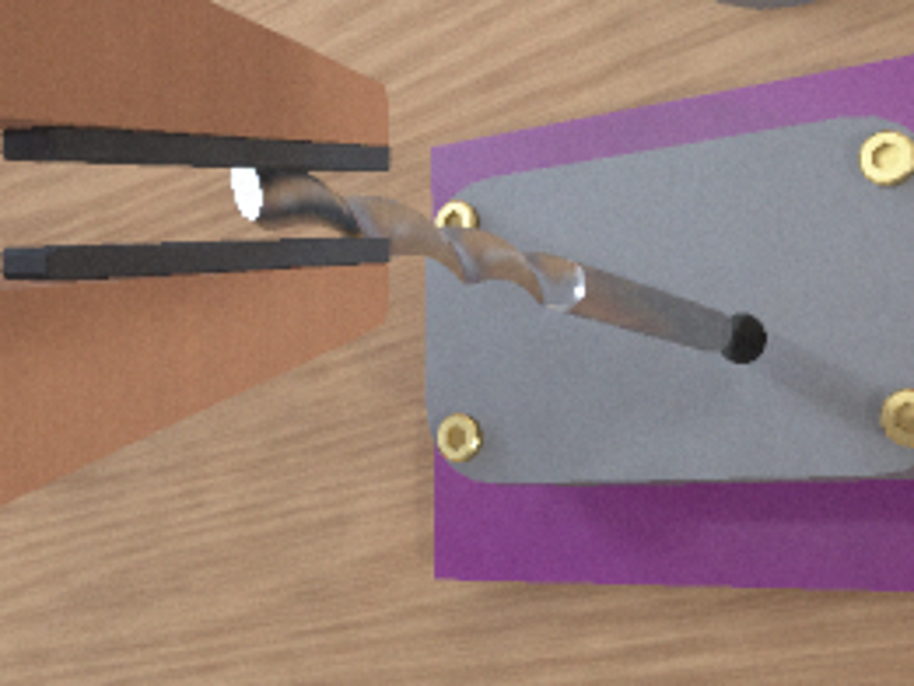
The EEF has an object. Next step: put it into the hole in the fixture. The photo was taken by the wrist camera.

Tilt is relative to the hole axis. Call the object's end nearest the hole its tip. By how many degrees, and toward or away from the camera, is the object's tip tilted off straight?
2 degrees, toward the camera.
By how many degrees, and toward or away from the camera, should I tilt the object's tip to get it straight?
2 degrees, away from the camera.
